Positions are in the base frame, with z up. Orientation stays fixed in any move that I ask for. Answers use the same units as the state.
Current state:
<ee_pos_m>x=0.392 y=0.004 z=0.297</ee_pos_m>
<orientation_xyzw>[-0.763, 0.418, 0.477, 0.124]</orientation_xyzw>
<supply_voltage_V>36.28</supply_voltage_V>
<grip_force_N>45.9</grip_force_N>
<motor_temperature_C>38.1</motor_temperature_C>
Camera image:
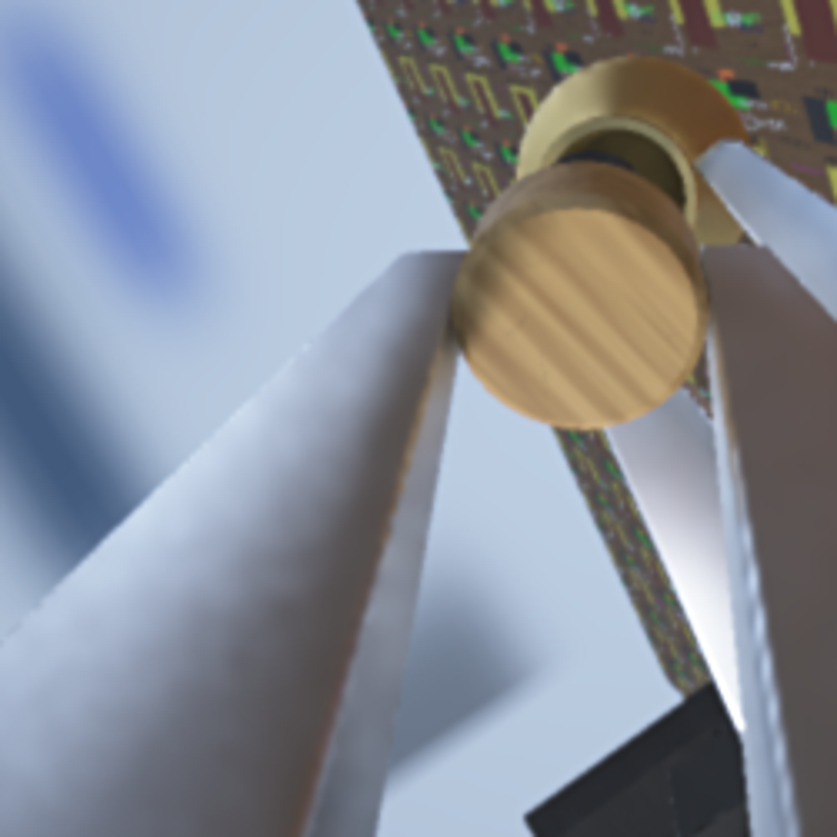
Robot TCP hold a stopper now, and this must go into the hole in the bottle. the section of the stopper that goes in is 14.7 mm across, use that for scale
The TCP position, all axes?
x=0.392 y=0.004 z=0.297
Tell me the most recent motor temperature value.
38.1 C
